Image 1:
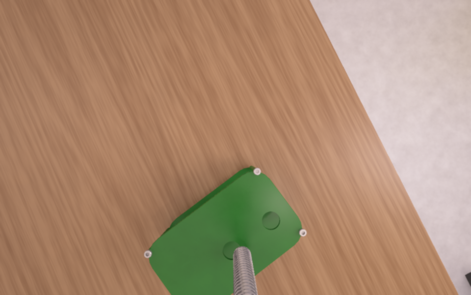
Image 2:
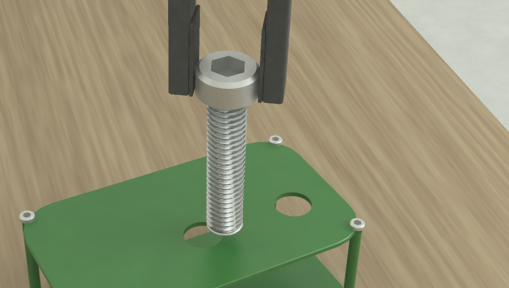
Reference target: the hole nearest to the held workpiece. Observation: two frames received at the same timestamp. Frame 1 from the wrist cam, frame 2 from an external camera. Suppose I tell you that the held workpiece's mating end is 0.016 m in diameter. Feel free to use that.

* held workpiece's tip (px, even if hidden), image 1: (242, 254)
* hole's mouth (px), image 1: (231, 250)
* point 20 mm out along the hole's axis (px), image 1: (231, 265)
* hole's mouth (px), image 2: (203, 234)
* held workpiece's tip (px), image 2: (224, 224)
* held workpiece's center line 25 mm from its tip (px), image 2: (225, 179)
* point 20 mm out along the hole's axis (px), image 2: (203, 198)
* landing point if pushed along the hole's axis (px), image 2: (224, 236)
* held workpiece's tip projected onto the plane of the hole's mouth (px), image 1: (241, 250)
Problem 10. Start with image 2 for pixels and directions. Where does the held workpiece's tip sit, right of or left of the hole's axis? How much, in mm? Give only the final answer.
9 mm right
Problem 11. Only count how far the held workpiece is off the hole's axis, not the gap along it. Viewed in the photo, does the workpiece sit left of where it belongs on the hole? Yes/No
No
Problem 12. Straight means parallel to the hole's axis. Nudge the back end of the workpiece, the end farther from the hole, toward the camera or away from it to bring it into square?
Away from it
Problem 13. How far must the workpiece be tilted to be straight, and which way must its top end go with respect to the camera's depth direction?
2 degrees, top end away from the camera
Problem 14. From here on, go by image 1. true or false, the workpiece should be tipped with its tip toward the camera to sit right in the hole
false
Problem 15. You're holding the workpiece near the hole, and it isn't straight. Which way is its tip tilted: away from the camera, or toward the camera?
toward
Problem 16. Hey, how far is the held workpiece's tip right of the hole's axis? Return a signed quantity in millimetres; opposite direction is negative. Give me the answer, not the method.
9
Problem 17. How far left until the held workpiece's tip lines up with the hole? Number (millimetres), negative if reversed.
9
